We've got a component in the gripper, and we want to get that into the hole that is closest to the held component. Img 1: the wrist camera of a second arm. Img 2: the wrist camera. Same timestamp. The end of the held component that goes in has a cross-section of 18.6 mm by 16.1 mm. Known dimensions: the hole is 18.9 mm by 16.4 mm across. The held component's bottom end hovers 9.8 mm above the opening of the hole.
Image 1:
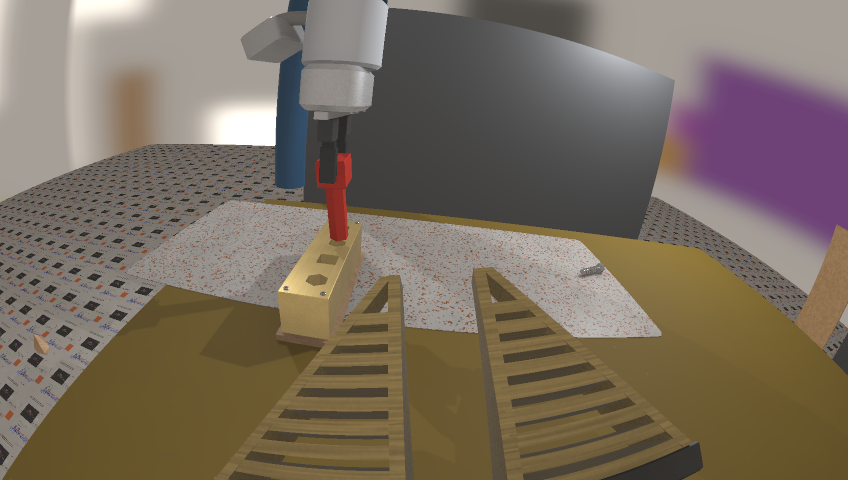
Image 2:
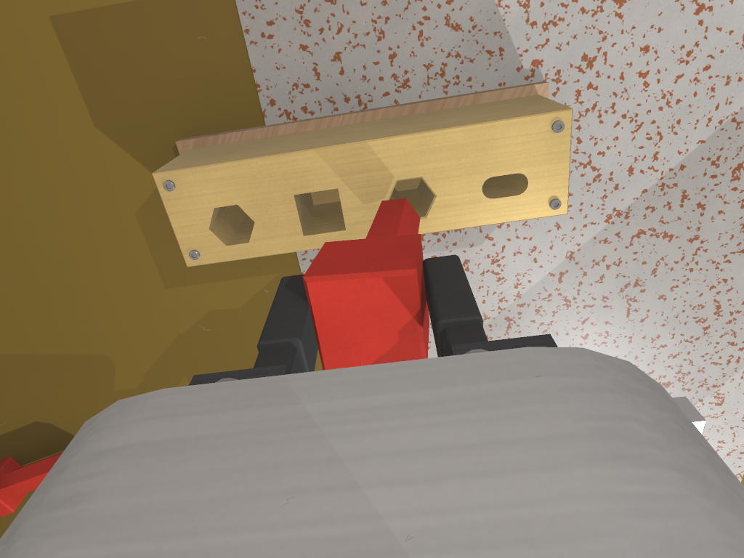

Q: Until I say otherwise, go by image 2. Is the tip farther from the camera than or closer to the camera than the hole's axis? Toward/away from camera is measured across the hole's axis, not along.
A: farther
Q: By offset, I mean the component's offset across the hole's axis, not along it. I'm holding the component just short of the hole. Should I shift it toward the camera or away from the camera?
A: I should shift it toward the camera.
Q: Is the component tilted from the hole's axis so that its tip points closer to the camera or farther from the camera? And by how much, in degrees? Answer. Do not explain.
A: 5° farther
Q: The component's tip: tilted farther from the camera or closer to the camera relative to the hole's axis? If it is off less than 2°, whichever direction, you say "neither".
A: farther
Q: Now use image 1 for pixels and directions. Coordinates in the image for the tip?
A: (339, 236)
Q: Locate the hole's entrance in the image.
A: (337, 242)
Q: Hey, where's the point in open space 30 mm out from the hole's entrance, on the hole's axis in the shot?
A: (337, 214)
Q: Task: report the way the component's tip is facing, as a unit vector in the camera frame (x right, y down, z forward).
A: [-0.03, 0.86, 0.50]
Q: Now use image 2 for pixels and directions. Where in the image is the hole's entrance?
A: (411, 199)
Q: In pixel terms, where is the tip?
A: (396, 219)
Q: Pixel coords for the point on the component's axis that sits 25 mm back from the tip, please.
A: (389, 242)
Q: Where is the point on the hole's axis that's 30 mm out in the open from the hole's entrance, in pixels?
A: (417, 228)
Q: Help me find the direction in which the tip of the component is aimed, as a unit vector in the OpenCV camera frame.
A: [0.13, -0.42, 0.90]
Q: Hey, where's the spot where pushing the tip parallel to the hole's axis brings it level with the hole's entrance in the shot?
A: (395, 211)
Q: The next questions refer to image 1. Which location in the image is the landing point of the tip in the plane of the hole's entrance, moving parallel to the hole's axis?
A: (339, 245)
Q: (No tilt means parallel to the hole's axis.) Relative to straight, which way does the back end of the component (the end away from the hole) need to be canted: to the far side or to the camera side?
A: Far side
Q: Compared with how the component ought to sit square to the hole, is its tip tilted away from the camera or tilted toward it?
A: Away from the camera
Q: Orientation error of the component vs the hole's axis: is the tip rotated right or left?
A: right
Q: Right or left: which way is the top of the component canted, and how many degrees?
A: Left, 6 degrees
